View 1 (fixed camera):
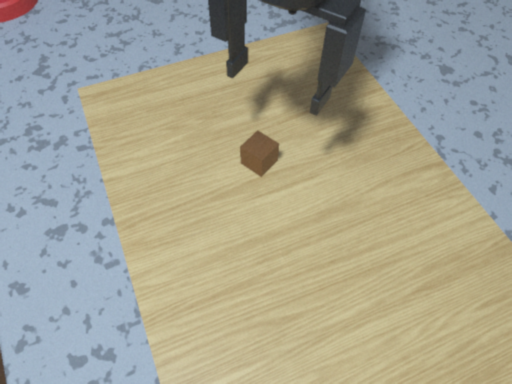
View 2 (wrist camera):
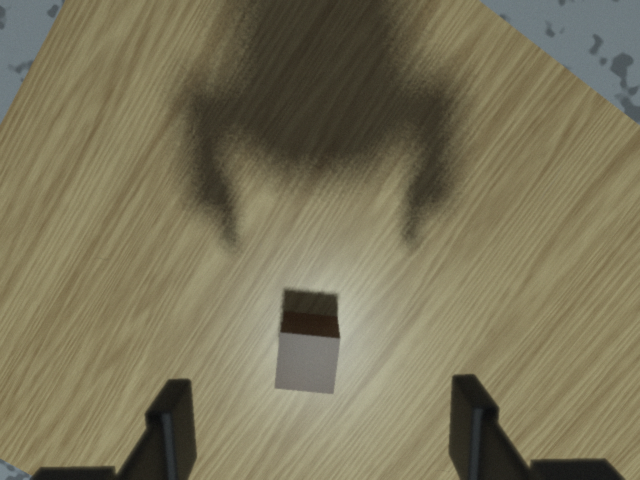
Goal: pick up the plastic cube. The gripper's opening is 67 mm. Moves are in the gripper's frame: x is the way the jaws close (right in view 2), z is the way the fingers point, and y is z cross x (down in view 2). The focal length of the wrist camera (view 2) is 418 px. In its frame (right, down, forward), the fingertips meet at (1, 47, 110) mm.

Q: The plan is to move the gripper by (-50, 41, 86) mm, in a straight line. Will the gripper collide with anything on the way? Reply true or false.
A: true

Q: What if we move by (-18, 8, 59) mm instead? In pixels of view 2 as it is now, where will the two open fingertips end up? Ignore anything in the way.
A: (194, 349) and (360, 346)

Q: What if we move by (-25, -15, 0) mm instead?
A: (94, 367) and (356, 362)
